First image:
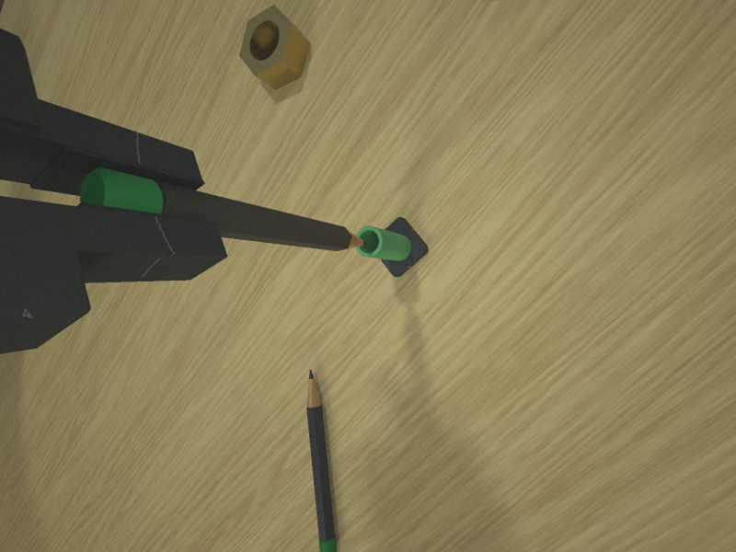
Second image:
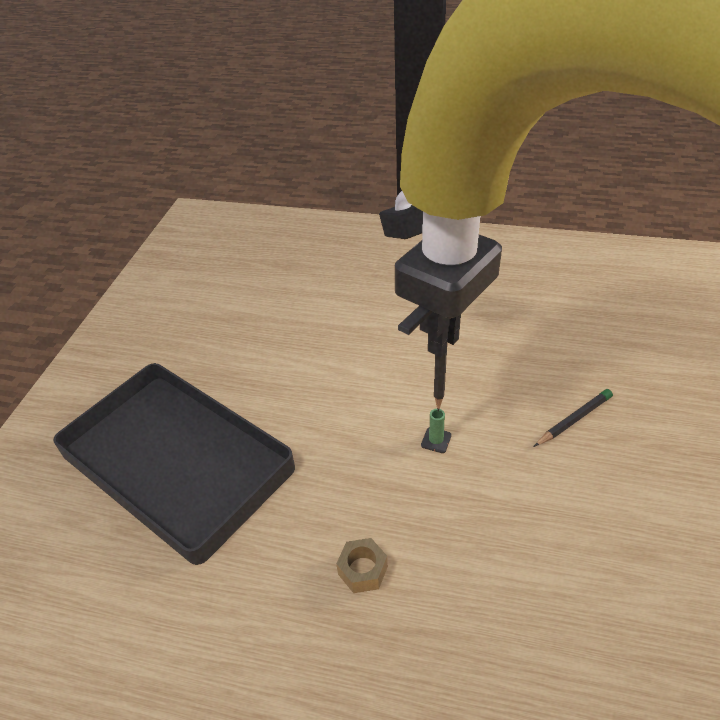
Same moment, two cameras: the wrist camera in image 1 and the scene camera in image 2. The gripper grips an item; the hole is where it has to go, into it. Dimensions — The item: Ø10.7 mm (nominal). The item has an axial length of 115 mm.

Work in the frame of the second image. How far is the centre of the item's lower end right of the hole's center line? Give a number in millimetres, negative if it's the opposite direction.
0.7
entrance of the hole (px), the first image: x=368, y=241
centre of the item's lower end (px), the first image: x=366, y=243
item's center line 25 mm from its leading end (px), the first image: x=338, y=238
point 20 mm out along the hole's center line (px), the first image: x=346, y=237
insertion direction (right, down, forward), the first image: [0.45, 0.01, 0.89]
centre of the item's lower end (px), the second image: x=438, y=411
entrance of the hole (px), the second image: x=437, y=414
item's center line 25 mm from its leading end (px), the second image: x=439, y=394
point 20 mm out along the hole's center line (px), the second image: x=438, y=400
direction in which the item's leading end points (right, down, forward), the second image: [0.05, 0.70, 0.71]
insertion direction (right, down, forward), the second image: [0.06, 0.70, 0.71]
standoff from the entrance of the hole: 3.1 mm
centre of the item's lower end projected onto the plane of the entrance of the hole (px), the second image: x=438, y=413
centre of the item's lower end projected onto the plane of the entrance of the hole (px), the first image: x=369, y=244
